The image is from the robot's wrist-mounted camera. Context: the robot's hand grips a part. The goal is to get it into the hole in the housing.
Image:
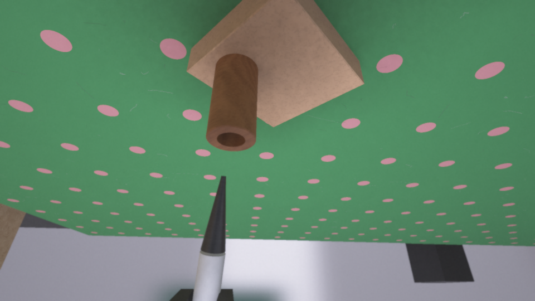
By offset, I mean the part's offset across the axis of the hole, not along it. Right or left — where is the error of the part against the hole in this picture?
Left
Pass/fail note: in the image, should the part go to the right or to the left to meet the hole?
To the right
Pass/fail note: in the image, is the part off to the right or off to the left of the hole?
Off to the left
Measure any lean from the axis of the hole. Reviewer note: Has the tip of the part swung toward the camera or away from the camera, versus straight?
The tip has swung 23° toward the camera.
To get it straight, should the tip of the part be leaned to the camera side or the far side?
Lean it 23° to the far side.
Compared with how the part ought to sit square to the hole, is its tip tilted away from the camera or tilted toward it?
Toward it
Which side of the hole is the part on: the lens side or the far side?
the far side
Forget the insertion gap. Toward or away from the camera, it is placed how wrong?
Too far away from the camera
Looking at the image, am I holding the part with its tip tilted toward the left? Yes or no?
No
